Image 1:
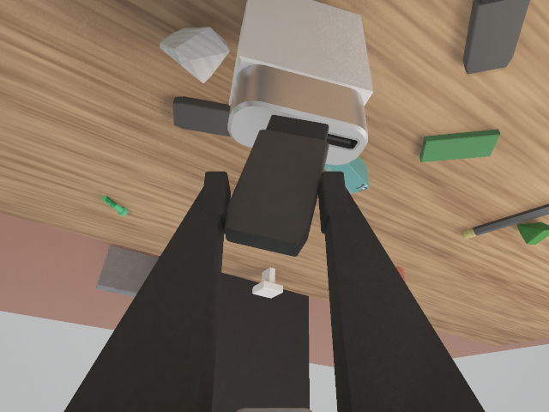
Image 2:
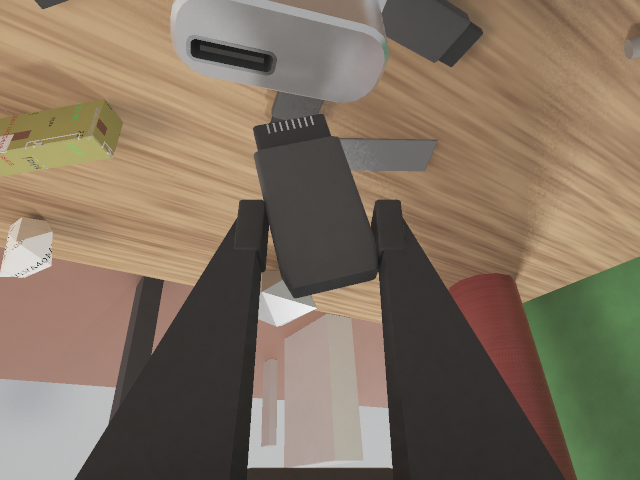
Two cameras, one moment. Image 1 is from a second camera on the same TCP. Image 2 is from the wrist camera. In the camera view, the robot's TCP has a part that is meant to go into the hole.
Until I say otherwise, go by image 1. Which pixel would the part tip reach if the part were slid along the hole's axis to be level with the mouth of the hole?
[299, 107]

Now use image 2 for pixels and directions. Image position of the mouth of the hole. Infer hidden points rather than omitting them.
[232, 56]

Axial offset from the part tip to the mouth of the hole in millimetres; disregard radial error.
9 mm

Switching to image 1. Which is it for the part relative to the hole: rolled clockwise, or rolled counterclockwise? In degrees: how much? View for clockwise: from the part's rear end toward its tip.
counterclockwise, 15 degrees

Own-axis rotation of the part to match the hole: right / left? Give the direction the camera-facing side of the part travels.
right

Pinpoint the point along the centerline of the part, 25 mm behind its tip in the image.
[283, 173]

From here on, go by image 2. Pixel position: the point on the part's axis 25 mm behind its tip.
[309, 194]

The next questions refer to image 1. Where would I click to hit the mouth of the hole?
[331, 139]

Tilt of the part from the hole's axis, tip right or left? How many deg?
right, 11 degrees

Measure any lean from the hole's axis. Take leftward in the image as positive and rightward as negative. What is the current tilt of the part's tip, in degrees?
-11°

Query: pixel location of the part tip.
[299, 124]

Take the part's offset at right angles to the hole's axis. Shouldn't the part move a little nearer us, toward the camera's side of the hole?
No

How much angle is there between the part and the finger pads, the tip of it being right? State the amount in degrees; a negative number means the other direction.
+14

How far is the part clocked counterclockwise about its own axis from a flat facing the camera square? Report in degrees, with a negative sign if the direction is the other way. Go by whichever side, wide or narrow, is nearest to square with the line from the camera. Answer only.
+10

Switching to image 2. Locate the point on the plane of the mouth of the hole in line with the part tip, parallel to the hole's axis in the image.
[289, 104]

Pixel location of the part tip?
[289, 125]

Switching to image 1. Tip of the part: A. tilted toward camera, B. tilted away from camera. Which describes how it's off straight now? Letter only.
B

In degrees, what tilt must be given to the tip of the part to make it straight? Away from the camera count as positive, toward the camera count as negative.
-6°

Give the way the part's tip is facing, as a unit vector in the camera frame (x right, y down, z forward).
[0.25, -0.77, 0.59]

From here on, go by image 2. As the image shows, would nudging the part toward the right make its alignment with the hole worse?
Yes
